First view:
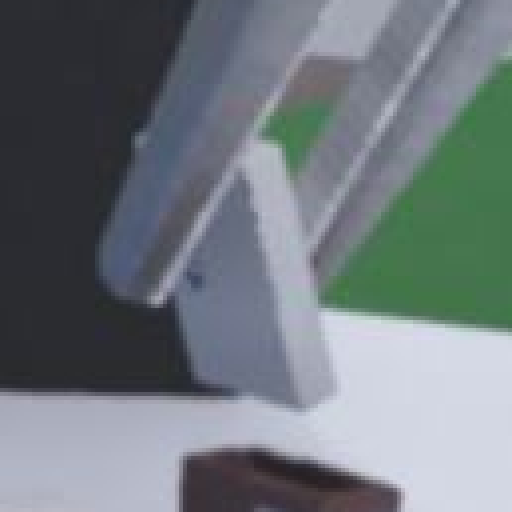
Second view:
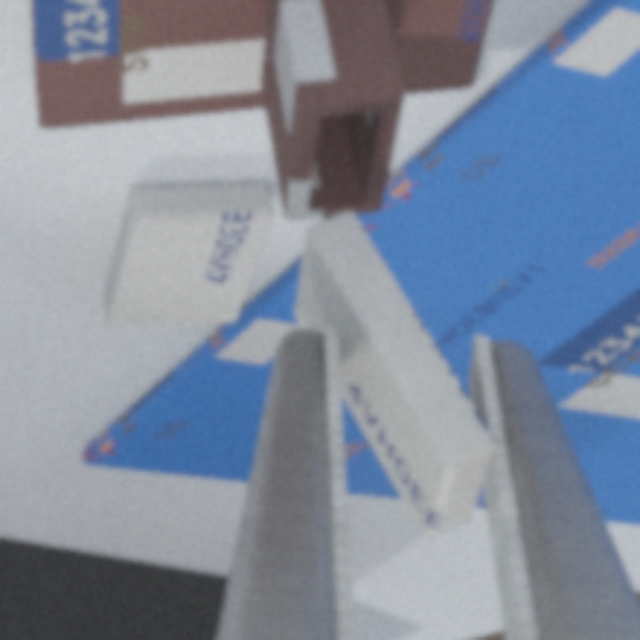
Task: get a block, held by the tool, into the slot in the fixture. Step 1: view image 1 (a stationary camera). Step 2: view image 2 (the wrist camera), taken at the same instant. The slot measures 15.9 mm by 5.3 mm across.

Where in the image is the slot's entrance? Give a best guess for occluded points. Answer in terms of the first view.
[290, 469]
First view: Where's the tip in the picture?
[267, 389]
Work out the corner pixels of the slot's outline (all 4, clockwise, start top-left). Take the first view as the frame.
[209, 455], [256, 447], [372, 484], [325, 493]
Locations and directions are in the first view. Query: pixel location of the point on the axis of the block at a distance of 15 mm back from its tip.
[229, 236]
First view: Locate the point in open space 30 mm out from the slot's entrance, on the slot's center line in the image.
[302, 127]
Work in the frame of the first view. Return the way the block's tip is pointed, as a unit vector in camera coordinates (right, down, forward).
[0.20, 0.91, 0.36]
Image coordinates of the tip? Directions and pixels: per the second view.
[319, 258]
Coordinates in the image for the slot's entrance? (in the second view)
[343, 162]
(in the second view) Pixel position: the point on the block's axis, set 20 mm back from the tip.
[435, 450]
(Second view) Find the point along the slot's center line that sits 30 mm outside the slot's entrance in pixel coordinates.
[409, 489]
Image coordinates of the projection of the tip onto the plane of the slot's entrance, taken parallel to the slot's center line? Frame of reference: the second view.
[309, 204]
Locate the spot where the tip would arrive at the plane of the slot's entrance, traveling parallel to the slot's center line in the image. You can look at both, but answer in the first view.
[265, 450]
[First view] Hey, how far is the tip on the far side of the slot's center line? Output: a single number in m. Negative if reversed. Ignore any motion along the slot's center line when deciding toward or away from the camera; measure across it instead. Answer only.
0.0067
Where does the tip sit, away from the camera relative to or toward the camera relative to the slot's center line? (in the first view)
Away
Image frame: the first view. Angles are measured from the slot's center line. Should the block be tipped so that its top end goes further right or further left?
right
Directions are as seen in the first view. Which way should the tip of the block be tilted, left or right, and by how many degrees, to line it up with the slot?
Left, 15 degrees
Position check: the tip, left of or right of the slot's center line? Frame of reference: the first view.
Left
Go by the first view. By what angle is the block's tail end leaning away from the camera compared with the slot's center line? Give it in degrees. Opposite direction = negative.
-13
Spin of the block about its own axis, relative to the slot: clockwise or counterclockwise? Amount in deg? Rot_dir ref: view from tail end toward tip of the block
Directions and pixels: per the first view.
0°
